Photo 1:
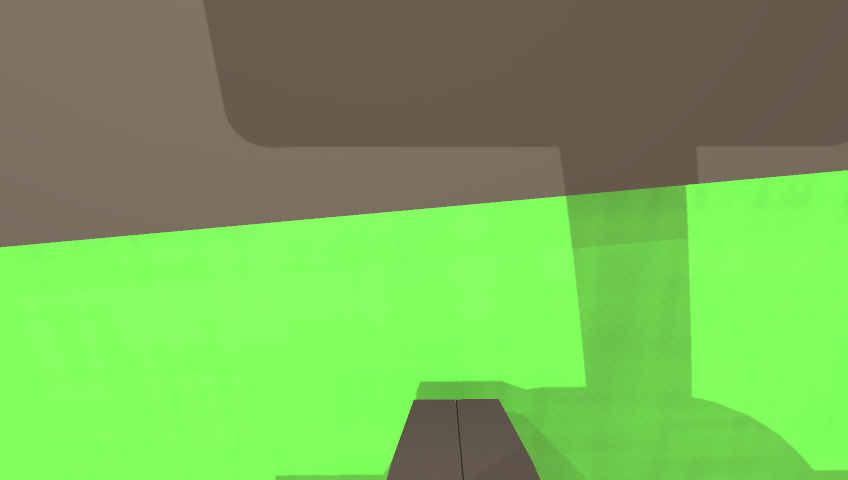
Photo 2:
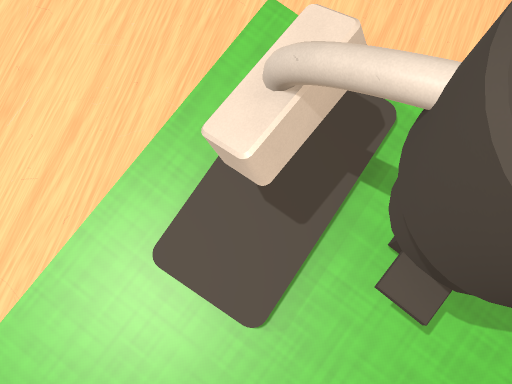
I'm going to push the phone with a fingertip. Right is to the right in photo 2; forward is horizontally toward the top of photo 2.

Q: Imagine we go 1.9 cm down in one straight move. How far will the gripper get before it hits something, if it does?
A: About 0.6 cm
